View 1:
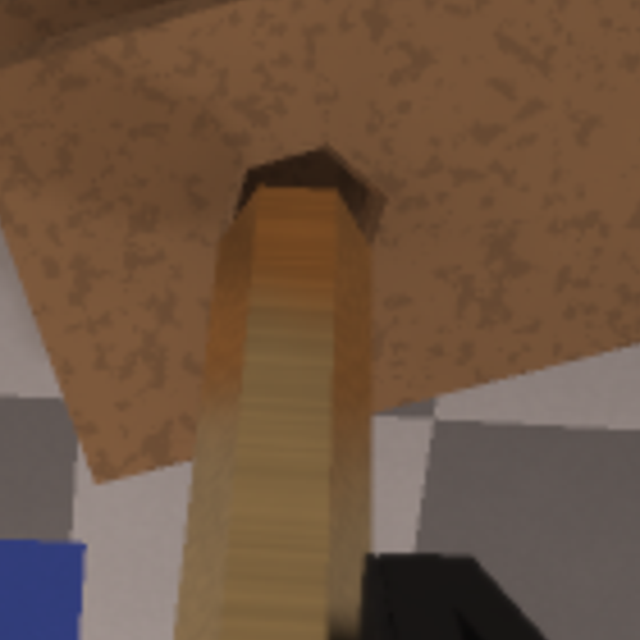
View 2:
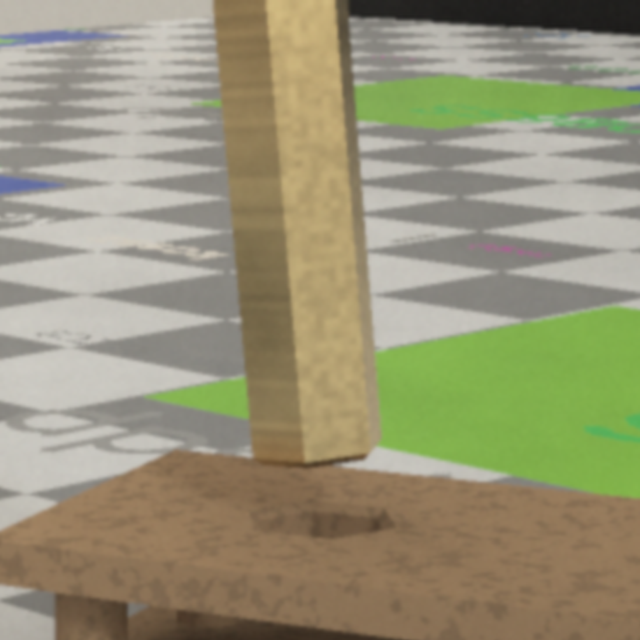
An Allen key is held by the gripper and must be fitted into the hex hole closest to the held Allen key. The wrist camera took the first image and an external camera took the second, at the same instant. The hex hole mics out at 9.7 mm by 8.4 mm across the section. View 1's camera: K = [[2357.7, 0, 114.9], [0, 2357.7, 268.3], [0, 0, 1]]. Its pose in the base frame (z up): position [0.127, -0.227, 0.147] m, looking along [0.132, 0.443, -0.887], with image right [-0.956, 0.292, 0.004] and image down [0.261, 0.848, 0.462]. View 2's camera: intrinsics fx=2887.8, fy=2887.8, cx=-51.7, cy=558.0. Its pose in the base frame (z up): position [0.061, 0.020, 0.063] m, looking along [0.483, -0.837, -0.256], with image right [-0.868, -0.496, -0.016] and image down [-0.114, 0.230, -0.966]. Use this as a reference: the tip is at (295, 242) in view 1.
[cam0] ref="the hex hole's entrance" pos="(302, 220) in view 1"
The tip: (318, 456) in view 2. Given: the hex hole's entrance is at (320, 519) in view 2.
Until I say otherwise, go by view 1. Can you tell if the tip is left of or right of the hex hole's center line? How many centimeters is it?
left, 0.07 cm

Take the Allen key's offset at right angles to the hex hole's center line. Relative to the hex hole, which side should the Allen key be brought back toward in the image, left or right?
Right

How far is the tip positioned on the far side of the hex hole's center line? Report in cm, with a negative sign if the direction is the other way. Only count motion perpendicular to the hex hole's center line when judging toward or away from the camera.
-0.07

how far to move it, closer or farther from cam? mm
farther, 0.7 mm

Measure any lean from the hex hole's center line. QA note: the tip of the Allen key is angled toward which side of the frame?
Right

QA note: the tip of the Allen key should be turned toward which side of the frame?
Left

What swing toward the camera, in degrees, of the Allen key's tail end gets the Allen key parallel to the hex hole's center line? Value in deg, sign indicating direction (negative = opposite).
1

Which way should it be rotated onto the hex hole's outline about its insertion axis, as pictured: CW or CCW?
CCW

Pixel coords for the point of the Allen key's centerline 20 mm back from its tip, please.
(285, 421)

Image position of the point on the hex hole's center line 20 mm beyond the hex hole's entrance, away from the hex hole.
(329, 380)

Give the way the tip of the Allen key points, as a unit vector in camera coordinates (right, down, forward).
[0.09, -0.49, 0.87]

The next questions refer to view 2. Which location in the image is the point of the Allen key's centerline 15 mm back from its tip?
(300, 239)

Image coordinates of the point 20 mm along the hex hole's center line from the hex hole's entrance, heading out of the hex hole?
(325, 229)

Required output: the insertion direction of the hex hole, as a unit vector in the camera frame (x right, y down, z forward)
[0.02, 0.97, 0.26]

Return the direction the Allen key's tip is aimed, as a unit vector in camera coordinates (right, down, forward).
[0.11, 0.97, 0.21]

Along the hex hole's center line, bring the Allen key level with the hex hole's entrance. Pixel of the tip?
(317, 515)

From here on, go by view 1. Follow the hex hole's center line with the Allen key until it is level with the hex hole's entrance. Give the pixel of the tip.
(290, 212)
